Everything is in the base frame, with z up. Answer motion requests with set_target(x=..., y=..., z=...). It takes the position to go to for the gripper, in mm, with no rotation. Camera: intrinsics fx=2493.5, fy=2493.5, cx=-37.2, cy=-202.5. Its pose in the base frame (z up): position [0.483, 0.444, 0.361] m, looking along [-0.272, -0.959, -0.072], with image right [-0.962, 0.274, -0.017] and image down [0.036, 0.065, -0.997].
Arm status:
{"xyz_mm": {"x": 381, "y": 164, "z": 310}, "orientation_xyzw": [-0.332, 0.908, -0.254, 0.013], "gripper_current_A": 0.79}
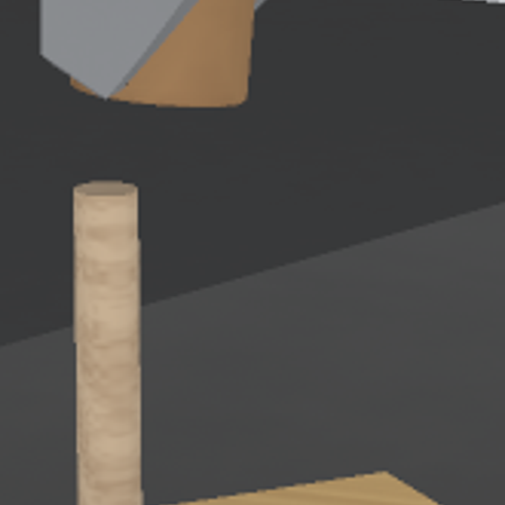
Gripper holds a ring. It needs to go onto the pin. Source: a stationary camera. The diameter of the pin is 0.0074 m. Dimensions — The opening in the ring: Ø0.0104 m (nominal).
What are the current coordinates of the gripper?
{"x": 381, "y": 164, "z": 310}
